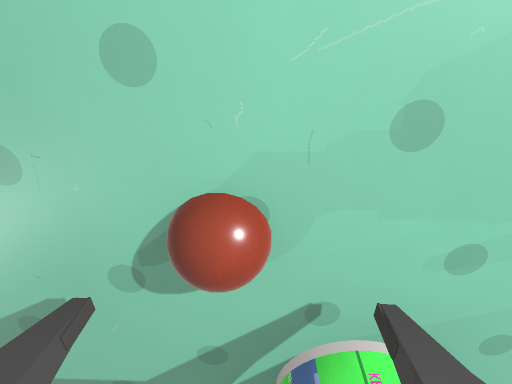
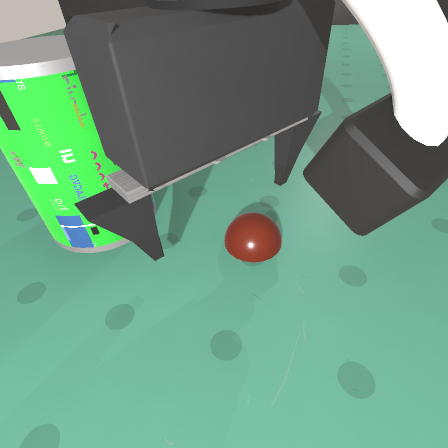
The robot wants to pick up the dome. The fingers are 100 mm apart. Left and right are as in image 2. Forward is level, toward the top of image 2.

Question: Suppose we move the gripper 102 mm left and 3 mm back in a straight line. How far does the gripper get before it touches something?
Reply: About 27 mm
